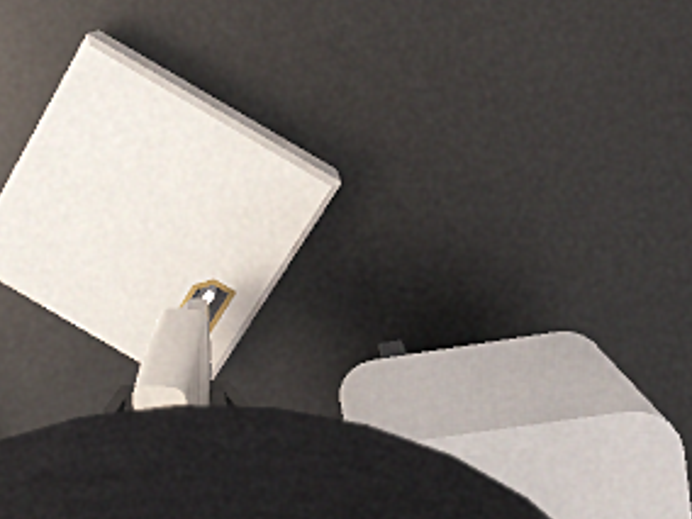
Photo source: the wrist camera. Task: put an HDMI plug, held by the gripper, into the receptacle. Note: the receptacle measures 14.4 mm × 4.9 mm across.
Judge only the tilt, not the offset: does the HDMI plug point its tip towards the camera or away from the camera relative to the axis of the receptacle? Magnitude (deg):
towards, 8.4°
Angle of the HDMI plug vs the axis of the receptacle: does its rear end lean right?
no
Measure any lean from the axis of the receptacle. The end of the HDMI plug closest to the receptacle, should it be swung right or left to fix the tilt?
It should be swung left.
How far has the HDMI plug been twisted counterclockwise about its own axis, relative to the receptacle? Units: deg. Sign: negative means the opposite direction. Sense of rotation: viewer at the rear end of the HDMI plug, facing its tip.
32.4
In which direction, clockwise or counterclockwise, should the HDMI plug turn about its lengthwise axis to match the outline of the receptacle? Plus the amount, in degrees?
clockwise, 32.4°
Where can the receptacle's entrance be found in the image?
[194, 320]
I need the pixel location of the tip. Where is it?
[196, 336]
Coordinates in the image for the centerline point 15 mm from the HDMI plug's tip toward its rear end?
[180, 391]
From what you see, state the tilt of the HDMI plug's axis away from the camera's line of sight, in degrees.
32.5°
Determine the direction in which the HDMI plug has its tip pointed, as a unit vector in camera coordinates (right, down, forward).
[0.19, -0.33, 0.92]
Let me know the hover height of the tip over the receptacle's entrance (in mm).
7.5 mm
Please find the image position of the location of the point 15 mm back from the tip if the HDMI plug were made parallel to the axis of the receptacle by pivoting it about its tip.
[188, 379]
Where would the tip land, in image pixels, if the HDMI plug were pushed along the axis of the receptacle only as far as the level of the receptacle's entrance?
[199, 318]
